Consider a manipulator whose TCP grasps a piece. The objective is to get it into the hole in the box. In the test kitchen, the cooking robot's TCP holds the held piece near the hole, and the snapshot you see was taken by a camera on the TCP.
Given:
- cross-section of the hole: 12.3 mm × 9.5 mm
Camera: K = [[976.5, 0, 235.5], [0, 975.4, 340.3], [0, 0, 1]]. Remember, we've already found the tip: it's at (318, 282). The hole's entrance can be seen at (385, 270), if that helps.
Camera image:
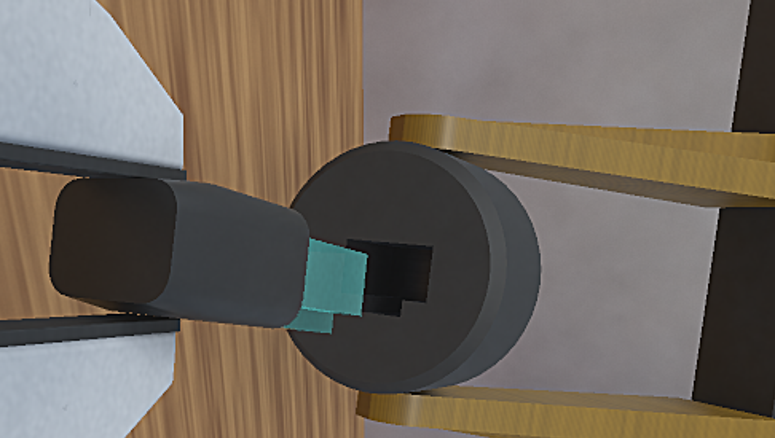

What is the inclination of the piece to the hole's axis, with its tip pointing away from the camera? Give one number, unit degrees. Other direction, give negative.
-1
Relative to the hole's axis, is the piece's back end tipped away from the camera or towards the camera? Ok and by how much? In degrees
Away, 1 deg
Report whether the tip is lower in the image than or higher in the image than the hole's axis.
Lower
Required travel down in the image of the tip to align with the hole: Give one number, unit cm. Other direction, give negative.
-0.22
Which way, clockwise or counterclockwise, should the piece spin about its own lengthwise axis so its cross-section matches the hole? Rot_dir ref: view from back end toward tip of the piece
Clockwise
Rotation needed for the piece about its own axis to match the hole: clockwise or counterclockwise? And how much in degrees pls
Clockwise, 2 deg
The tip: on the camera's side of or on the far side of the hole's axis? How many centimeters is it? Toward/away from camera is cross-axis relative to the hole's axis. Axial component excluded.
Camera's side, 0.25 cm
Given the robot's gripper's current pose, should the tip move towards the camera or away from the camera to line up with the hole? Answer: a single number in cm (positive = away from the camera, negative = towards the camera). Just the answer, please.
0.25
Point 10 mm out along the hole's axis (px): (351, 266)
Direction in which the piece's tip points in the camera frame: [0.56, 0.05, 0.83]
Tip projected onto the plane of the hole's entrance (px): (401, 289)
